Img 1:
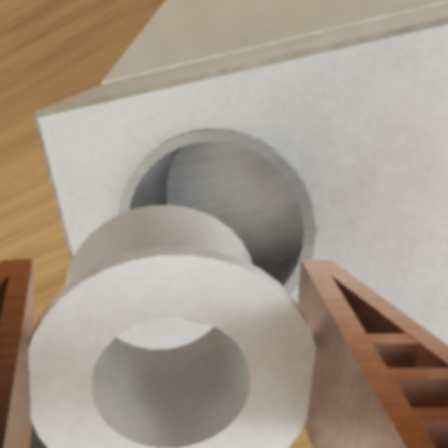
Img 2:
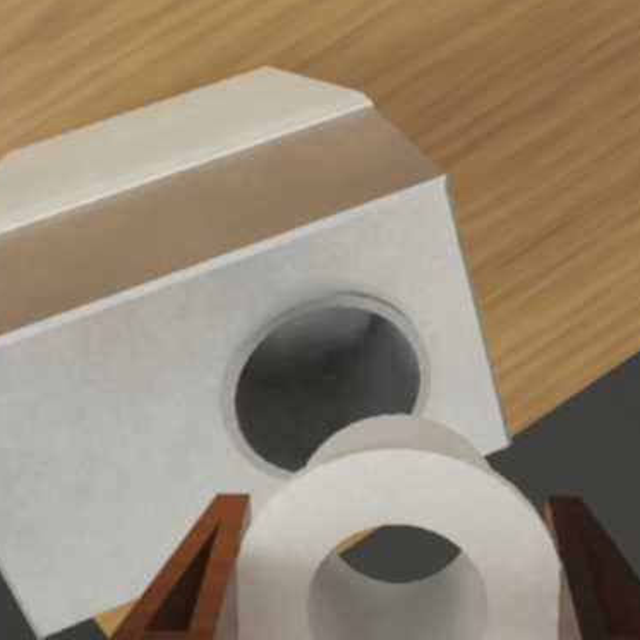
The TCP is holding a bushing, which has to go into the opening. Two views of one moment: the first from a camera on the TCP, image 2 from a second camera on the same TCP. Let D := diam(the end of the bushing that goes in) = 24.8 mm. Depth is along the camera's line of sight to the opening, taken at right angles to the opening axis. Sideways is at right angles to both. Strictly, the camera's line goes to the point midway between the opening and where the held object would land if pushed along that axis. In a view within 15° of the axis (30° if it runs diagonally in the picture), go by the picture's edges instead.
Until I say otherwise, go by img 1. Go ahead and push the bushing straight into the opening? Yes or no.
No. Tilt the bushing's rear end 17.3 degrees left and 12.0 degrees up in the image, pivoting on its leading end. Then push it straight in.
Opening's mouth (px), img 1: [213, 230]
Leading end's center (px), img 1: [160, 291]
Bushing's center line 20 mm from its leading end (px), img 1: [170, 379]
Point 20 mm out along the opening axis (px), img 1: [184, 265]
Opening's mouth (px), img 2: [329, 393]
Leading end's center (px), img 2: [397, 513]
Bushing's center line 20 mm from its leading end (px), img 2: [397, 602]
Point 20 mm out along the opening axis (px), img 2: [367, 471]
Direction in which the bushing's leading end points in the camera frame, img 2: [0.02, -0.18, 0.98]
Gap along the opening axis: 30.0 mm
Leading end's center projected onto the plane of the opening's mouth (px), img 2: [335, 388]
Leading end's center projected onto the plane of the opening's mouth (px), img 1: [207, 234]
